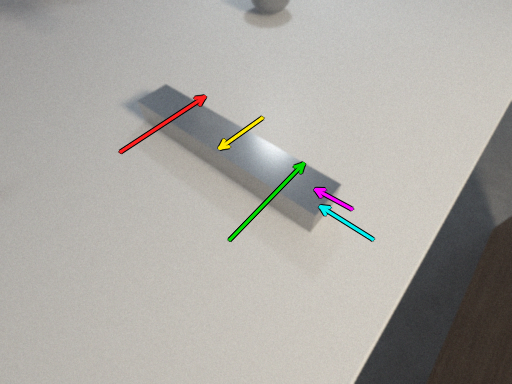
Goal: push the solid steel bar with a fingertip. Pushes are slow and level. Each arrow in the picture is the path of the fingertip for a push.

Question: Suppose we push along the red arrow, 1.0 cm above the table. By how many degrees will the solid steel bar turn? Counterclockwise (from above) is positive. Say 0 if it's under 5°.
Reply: -30
